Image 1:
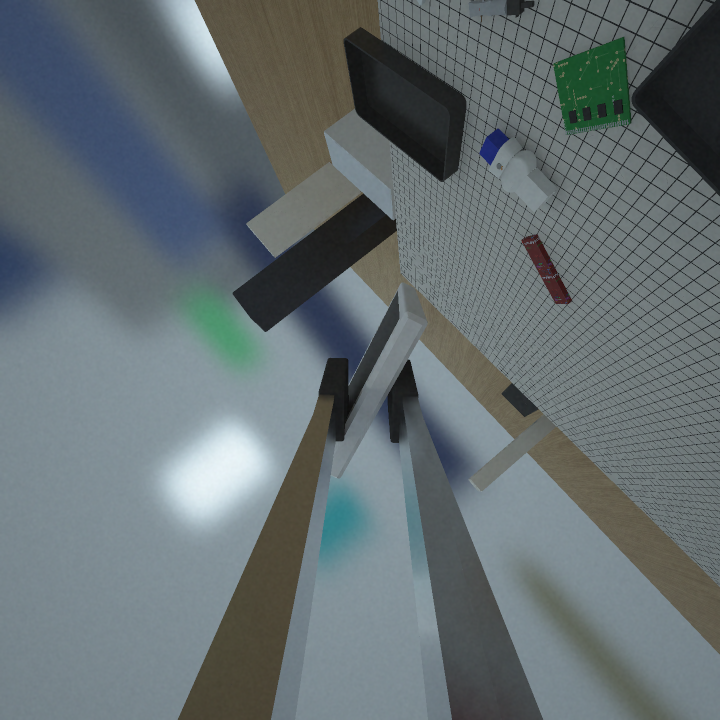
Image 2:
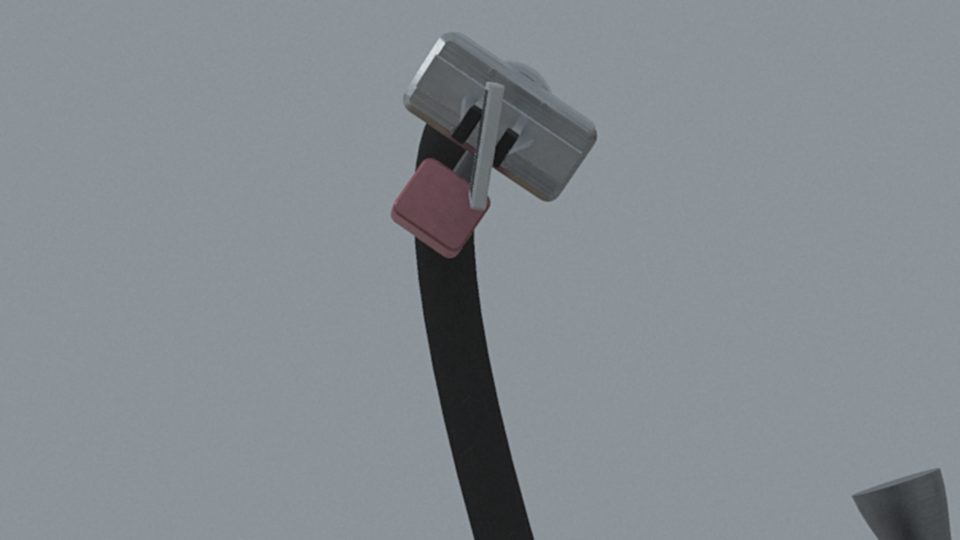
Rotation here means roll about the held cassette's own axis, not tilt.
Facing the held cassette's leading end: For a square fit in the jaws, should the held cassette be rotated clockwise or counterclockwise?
clockwise
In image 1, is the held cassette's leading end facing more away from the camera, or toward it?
away
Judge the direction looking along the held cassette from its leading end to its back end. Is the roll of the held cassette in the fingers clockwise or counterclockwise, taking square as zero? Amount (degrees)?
counterclockwise, 24.9 degrees
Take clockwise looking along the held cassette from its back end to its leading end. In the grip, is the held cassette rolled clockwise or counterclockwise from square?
clockwise
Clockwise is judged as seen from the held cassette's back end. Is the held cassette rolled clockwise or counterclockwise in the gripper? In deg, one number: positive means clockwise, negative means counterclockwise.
24.9
